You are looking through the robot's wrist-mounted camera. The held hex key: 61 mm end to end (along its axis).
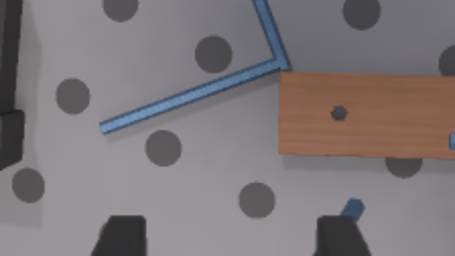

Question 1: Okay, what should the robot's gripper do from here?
Swing the held hex key's rear end 11° right and 6° up in the image, pivoting on its tip. Shift the held hex key 3.5 mm left and 10.1 mm up in the image. Then guide it straight in.
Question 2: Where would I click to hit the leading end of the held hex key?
[355, 206]
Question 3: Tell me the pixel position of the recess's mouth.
[339, 113]
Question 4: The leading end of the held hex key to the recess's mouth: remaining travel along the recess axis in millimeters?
Unclear from nearly end-on: probably 60 to 86 mm. A look from the side would settle it.
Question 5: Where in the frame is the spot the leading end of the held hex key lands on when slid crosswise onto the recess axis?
[338, 157]
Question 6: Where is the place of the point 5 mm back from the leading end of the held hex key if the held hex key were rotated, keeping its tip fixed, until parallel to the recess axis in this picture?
[355, 212]
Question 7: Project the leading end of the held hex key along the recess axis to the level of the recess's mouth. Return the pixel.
[351, 148]
